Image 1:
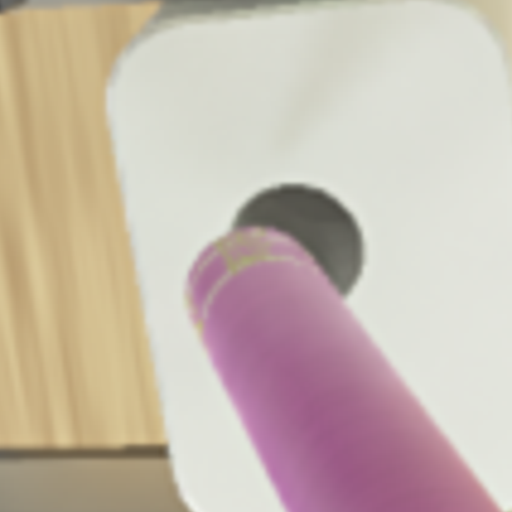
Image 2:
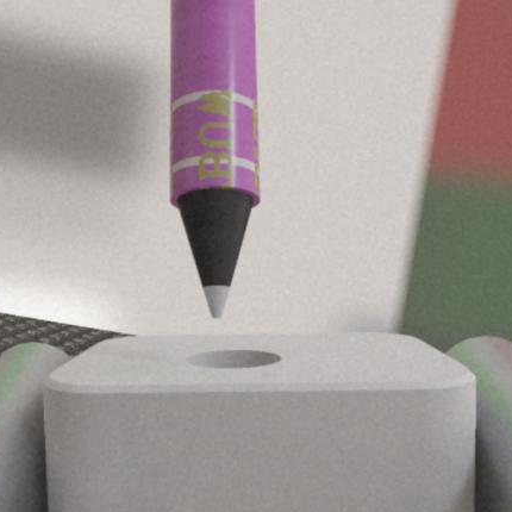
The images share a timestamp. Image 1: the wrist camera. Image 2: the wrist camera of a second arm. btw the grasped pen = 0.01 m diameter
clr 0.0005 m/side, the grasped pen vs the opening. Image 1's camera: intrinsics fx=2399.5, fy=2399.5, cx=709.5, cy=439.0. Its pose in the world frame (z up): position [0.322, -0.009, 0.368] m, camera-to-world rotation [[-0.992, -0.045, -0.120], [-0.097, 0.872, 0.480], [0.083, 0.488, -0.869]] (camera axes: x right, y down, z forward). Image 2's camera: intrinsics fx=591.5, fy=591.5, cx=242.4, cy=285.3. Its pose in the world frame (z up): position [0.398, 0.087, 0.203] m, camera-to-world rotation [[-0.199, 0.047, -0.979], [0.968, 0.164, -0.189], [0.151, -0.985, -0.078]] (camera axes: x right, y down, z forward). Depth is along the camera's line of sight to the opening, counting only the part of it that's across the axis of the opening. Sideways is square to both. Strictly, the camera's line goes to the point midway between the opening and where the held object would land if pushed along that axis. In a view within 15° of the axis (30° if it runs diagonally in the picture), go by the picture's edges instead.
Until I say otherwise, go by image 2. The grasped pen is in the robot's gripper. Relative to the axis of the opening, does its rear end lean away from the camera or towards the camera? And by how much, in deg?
14° away
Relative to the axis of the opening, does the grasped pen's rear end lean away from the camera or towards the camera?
Away
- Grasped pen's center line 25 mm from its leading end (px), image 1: [278, 334]
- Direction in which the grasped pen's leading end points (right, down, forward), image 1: [-0.32, -0.29, 0.90]
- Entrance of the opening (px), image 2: [233, 358]
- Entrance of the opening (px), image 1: [295, 250]
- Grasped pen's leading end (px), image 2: [216, 318]
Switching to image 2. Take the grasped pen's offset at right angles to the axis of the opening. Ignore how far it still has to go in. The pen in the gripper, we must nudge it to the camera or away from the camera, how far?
Away from the camera, 4 mm.
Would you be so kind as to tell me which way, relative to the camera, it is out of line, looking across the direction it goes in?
Toward the camera
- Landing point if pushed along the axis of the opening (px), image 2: [217, 366]
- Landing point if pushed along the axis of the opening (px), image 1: [237, 238]
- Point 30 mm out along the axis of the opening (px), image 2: [228, 92]
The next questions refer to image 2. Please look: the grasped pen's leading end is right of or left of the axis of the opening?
Left
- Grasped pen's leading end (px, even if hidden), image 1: [229, 255]
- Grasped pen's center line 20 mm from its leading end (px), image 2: [214, 142]
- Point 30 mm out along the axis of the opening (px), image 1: [257, 363]
